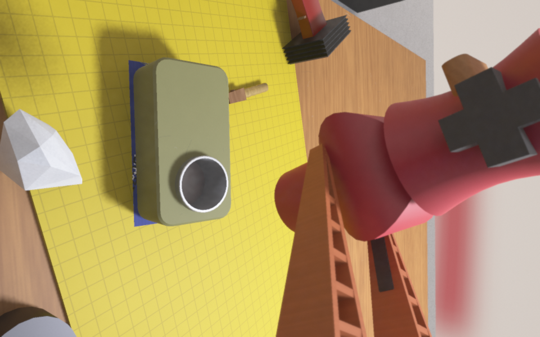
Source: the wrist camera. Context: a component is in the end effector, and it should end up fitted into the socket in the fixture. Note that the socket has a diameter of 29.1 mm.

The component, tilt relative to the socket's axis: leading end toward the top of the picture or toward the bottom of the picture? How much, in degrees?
down, 20.3°

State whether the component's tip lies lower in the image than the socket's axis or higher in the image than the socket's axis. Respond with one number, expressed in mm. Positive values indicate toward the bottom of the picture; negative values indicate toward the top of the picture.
+4.2

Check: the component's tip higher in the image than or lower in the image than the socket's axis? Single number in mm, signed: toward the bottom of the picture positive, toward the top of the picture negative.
+4.2

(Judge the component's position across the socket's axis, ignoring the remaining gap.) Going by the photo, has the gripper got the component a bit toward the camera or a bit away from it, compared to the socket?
A bit away from the camera, 4.4 mm.
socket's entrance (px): (205, 184)
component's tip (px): (298, 203)
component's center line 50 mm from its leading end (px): (404, 162)
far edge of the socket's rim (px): (226, 186)
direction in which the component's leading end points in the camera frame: [-0.64, 0.33, 0.69]
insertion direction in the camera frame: [-0.67, -0.02, 0.74]
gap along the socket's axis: 67.7 mm
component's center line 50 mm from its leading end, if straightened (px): (411, 217)
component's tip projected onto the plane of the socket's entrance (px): (211, 192)
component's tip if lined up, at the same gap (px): (291, 192)
